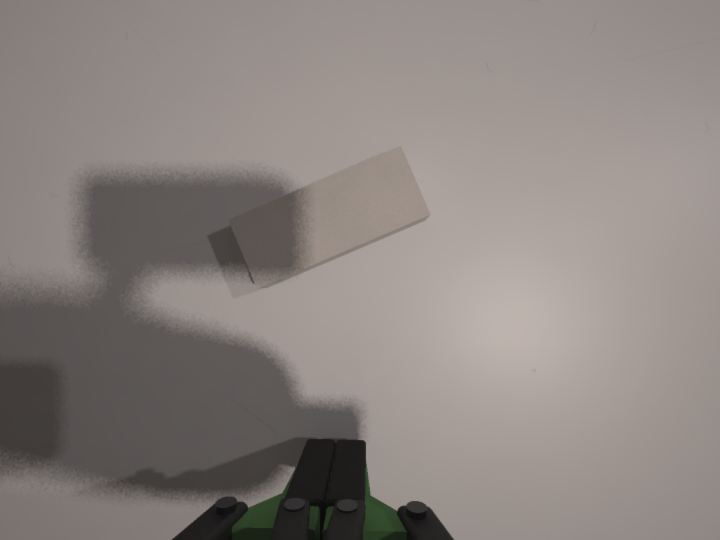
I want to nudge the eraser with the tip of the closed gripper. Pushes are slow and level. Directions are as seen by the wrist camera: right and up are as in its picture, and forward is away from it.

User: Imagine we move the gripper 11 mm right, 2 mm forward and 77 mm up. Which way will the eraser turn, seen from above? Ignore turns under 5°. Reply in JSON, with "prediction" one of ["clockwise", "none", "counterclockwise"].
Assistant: {"prediction": "counterclockwise"}

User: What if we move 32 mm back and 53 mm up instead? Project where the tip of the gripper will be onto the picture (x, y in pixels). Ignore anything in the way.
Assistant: [327, 302]
